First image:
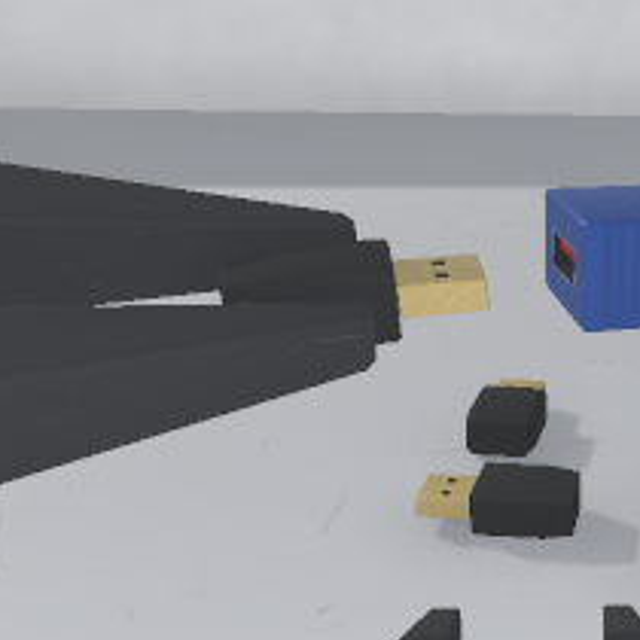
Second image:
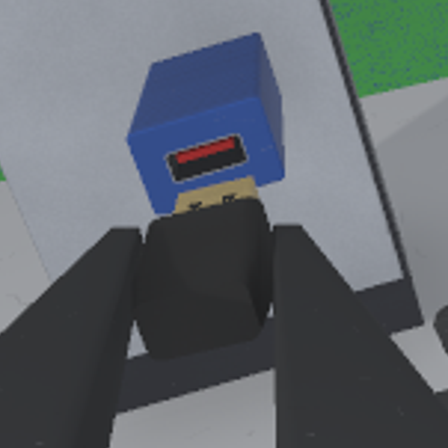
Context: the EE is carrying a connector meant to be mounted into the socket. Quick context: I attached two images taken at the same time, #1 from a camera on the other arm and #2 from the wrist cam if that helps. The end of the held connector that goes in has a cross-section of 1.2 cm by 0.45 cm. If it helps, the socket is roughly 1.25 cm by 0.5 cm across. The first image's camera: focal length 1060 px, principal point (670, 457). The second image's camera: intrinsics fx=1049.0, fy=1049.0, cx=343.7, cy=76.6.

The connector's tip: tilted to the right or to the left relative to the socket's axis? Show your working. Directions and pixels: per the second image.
Tip at (219, 196)
30 mm back along its center line: (199, 307)
If it were straight, that would be at (210, 295)
The difference has a component of 9.0 px to the left
At about 7.85 px/mm, that's 9.0 / 7.85 = 1.1 mm
Its back end leans asin(1.1 / 30) = 2° that way, so its tip points to the right
Answer: Right

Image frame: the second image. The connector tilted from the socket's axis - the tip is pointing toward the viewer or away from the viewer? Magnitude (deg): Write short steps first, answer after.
Tip at (219, 196)
30 mm back along its center line: (199, 307)
If it were straight, that would be at (210, 295)
The difference has a component of 12.5 px away from the viewer
At about 6.9 px/mm, that's 12.5 / 6.9 = 1.8 mm
Its back end leans asin(1.8 / 30) = 3° that way, so its tip points toward the viewer
Answer: Toward, 3 degrees

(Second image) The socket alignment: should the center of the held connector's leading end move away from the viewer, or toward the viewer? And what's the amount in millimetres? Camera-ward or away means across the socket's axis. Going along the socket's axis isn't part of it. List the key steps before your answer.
The second image: tip at (219, 196), socket at (206, 158)
The first image: tip at (482, 281), socket at (563, 258)
Let g be the gap along the axis, d the offset away from the second image's camera, and s the offset to the right in the second image
s ≈ 2.7 mm
In the second image it looks 5.6 mm out along the axis: 0.39 g + 0.92 d - 0.02 s = 5.6
In the first image it looks 11.5 mm out along the axis: 0.97 g + 0.15 d - 0.18 s = 11.5
Solving: g = 12.2 mm, d = 1.0 mm
Answer: Toward, 1.0 mm

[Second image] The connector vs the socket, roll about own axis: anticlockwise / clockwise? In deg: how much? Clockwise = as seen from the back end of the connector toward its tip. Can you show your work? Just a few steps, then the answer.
Across its tip, its midline runs from (182, 205) to (256, 187)
Matched to the socket, that would run from (182, 206) to (256, 186)
So it's rolled about 2° clockwise
Answer: Clockwise, 2 degrees

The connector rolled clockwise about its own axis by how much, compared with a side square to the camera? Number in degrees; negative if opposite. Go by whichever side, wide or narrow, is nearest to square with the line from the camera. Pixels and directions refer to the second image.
-26

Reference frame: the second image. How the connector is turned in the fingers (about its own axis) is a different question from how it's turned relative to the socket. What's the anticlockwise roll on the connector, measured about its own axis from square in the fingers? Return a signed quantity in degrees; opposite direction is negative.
16
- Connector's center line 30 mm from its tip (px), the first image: (256, 300)
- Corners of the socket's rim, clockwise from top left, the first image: (552, 230), (574, 252), (574, 287), (553, 263)
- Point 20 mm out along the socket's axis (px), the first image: (422, 266)
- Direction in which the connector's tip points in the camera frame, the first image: [0.96, -0.13, 0.25]
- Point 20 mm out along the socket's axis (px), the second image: (199, 210)
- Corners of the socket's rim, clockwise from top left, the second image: (165, 155), (238, 134), (247, 160), (175, 182)
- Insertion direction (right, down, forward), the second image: [-0.07, -0.31, 0.95]
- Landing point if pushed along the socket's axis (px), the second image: (222, 165)
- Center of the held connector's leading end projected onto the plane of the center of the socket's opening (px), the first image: (567, 275)
